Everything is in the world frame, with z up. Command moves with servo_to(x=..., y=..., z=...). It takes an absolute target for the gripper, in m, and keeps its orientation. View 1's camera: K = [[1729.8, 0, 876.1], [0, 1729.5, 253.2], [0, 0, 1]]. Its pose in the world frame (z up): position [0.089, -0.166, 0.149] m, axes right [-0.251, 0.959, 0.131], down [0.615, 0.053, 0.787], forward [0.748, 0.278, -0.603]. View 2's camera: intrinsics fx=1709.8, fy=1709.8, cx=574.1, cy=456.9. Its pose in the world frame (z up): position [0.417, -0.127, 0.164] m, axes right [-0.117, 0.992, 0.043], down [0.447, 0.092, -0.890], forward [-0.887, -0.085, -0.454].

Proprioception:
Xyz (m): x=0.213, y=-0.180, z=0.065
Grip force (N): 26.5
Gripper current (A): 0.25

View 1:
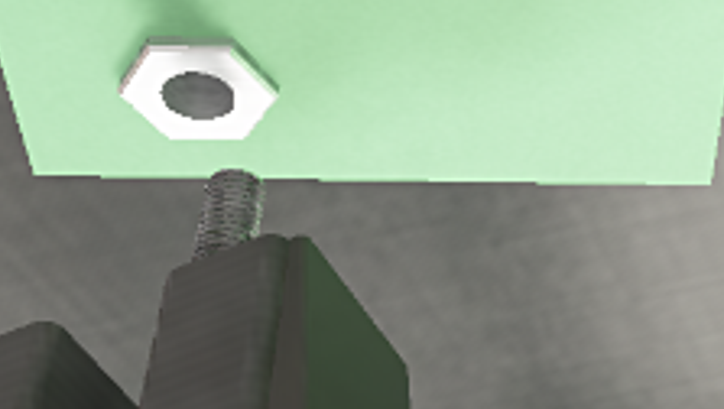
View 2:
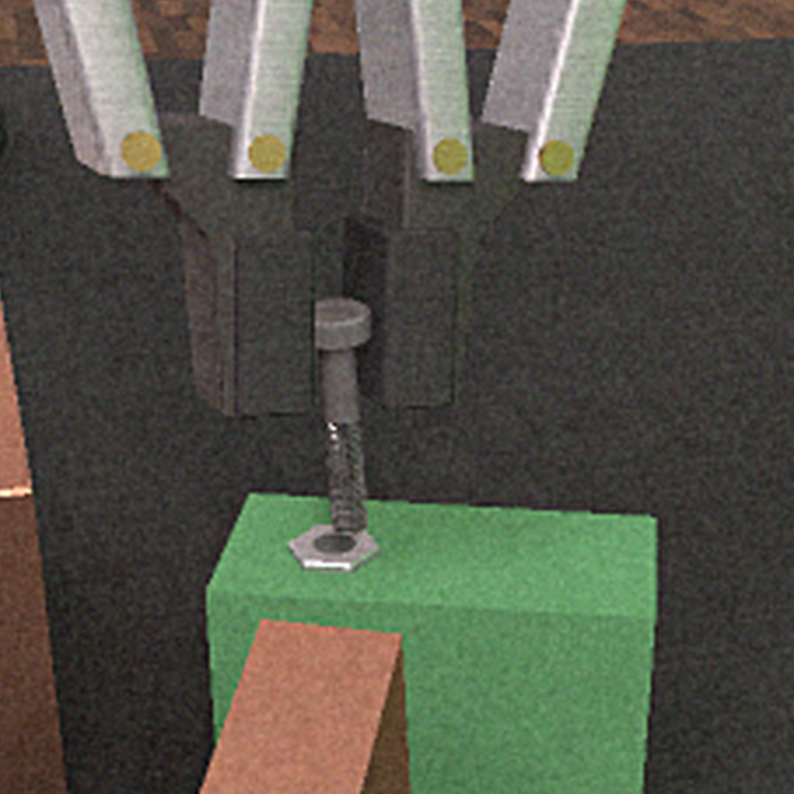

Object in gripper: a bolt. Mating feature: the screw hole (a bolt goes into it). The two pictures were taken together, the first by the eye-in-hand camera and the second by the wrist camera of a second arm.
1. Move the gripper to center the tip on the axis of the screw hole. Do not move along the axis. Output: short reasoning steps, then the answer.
Now at x=0.213, y=-0.180, z=0.065
Move by x=-0.005, y=-0.004, z=0.000
x: 0.213 - 0.005 = 0.208
y: -0.180 - 0.004 = -0.184
z: 0.065 + 0.000 = 0.065
=> servo_to(x=0.208, y=-0.184, z=0.065)
